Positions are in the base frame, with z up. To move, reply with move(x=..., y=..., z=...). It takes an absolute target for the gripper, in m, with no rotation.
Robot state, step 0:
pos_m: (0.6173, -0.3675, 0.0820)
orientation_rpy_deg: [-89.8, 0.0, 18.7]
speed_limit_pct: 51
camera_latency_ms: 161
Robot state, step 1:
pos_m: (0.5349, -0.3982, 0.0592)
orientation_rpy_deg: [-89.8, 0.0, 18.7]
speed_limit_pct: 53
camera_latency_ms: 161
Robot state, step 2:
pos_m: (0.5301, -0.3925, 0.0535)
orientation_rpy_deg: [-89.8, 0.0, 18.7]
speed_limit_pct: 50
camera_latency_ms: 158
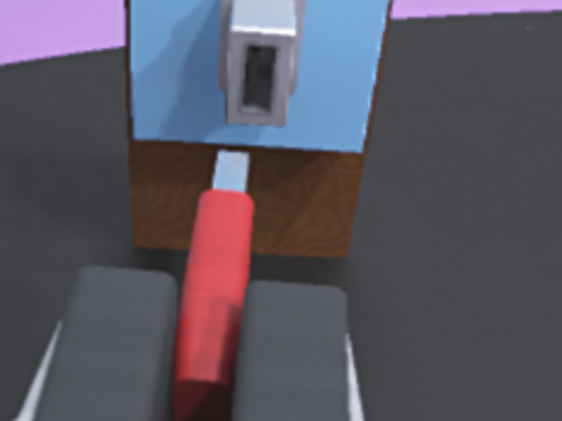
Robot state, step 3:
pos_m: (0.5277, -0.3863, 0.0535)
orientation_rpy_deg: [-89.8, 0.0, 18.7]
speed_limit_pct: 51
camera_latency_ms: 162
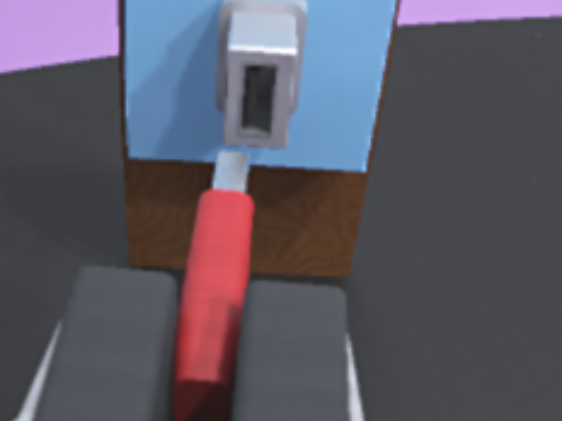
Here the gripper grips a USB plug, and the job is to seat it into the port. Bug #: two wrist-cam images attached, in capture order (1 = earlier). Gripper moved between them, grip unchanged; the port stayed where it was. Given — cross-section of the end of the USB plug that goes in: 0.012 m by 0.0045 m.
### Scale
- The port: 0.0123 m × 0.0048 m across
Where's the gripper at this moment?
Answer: (0.5277, -0.3863, 0.0535)
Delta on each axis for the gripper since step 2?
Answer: (-0.0024, 0.0062, 0.0000)
